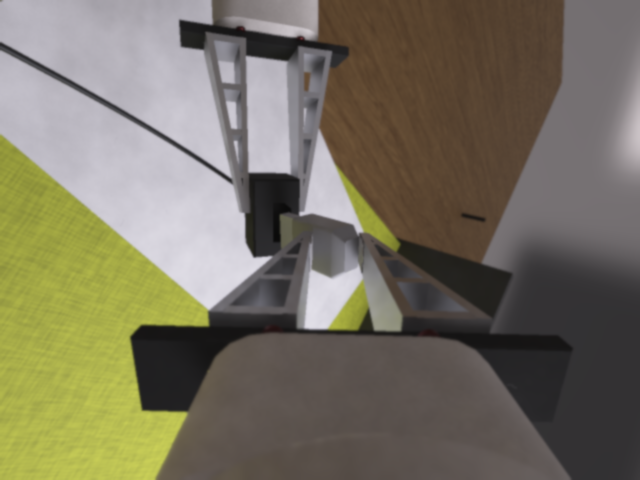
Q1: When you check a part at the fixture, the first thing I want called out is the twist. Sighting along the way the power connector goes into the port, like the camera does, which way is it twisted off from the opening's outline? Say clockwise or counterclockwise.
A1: counterclockwise
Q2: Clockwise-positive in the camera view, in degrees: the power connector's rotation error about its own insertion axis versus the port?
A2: -3.1°
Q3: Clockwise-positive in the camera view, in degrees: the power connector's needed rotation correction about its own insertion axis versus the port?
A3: 3.1°
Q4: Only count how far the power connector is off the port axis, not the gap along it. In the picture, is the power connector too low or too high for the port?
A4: It's too low in the picture.
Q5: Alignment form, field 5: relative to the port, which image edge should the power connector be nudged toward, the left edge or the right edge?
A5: Left edge
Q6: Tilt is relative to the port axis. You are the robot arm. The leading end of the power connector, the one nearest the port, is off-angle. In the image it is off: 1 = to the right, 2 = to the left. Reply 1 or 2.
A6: 2
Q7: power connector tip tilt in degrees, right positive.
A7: -23.7
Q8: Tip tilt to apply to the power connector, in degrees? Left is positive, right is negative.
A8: -23.7°
